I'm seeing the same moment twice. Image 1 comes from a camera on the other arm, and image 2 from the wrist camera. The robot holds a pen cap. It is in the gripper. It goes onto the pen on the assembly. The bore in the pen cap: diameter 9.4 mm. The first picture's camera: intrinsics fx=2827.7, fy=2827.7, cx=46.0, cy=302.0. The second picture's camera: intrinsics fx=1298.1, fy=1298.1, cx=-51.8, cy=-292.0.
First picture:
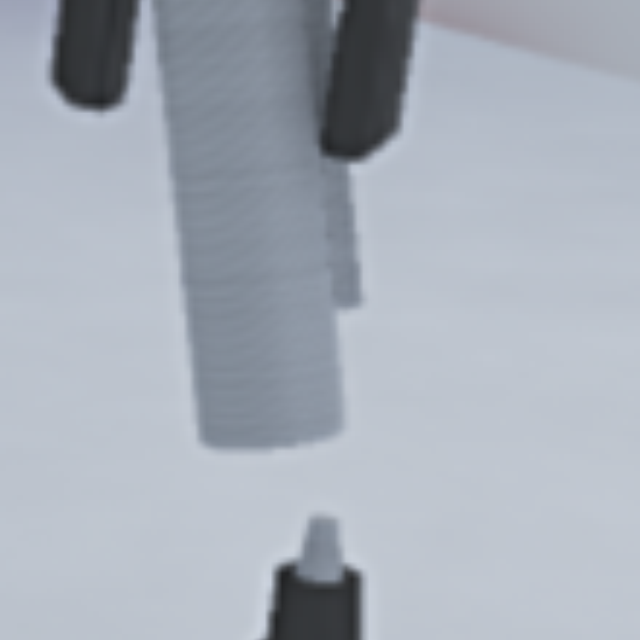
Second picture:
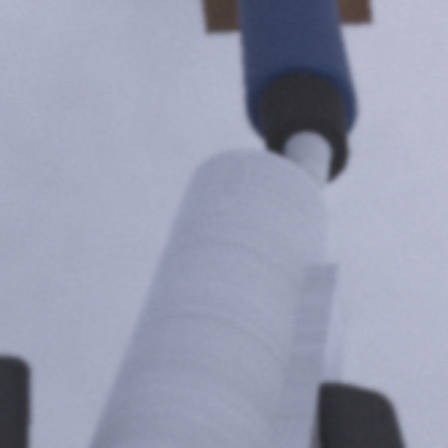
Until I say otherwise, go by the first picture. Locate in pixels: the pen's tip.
(324,520)

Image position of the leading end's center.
(273,436)

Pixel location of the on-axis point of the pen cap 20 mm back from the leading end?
(250,212)

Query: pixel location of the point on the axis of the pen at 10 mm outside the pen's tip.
(333,410)

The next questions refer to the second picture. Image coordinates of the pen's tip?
(311,183)

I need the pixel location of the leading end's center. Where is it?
(257,213)

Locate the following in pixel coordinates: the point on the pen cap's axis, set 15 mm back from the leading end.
(228,318)

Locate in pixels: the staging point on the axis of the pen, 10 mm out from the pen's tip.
(321,252)

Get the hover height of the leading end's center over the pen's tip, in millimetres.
6.6

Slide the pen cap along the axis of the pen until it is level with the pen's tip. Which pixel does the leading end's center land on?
(253,169)

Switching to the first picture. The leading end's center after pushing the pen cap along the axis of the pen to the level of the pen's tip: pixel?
(267,508)

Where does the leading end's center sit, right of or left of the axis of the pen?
Left

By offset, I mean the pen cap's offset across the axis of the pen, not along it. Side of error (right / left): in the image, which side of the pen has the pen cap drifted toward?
Left

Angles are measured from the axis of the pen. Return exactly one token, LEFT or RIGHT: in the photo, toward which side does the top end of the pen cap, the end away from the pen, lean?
LEFT

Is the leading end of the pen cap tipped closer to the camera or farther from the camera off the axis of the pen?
Closer

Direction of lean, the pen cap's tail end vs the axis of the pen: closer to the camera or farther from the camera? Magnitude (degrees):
5° farther

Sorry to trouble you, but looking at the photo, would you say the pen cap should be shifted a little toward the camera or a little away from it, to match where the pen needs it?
toward

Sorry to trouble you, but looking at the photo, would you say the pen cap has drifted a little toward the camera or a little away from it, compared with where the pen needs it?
away

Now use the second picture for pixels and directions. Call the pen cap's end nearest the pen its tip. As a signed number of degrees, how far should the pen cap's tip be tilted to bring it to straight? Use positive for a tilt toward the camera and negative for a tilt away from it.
+4°

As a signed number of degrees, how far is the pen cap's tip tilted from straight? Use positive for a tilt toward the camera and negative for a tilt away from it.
-4°
